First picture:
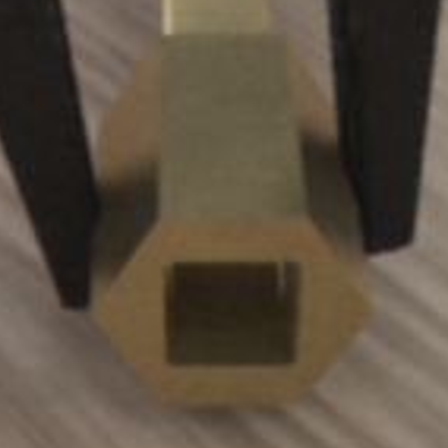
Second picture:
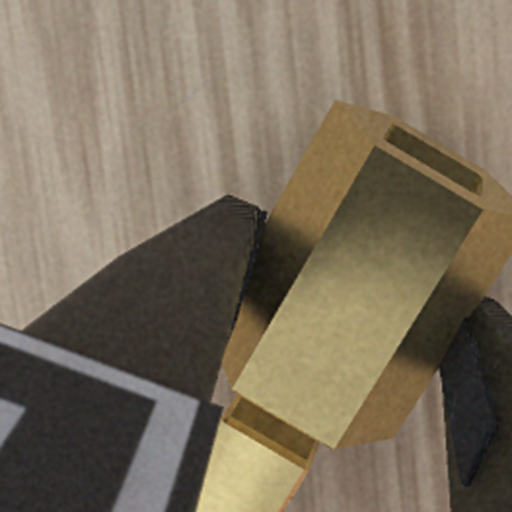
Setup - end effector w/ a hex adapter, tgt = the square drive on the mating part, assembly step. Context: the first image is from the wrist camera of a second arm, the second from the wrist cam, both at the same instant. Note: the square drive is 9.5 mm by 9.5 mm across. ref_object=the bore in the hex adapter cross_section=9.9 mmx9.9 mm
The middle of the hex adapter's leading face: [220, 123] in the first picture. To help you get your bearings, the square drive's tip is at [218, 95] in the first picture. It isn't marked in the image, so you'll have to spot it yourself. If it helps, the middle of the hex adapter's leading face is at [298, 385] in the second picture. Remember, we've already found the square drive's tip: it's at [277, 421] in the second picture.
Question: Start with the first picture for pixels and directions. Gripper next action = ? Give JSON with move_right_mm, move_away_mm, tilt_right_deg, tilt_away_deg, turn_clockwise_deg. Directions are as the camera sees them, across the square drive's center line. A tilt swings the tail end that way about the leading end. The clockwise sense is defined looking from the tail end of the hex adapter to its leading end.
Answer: {"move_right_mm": 0.0, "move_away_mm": 0.0, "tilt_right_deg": 0, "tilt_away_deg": 0, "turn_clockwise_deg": 0}
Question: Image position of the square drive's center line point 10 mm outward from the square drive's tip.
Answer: [222, 161]
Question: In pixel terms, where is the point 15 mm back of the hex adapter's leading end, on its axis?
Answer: [226, 230]
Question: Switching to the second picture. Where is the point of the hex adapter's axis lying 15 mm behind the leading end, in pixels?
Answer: [377, 254]
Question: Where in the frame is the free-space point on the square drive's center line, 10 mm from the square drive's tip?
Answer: [327, 336]
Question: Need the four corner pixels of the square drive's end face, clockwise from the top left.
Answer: [249, 384], [320, 426], [307, 461], [230, 415]
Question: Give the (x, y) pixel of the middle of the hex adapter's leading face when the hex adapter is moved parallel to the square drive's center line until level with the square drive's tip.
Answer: [277, 421]
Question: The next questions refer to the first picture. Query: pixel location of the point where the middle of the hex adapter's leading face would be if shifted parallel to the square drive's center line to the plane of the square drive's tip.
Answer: [218, 95]
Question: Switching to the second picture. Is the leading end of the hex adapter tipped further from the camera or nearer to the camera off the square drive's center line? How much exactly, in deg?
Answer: 0 degrees
